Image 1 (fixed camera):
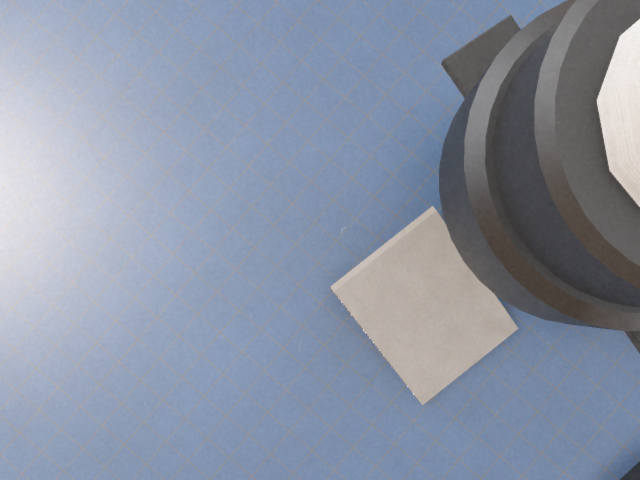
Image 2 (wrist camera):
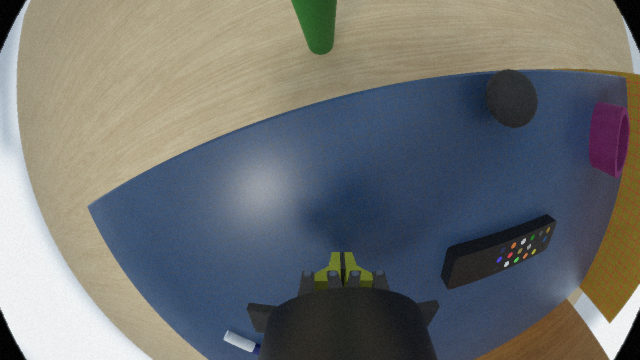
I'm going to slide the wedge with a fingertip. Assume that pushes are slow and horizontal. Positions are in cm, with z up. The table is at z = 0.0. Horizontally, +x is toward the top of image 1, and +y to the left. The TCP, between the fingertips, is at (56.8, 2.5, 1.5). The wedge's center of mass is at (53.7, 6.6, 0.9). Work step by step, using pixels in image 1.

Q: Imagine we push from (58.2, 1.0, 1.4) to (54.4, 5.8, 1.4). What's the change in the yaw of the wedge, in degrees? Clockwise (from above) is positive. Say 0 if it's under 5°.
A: Center of mass: (413, 292)
Path: (576, 162) to (437, 272)
The line of the push goes through the center of mass.
That leaves almost no lever to turn it.
Answer: 0
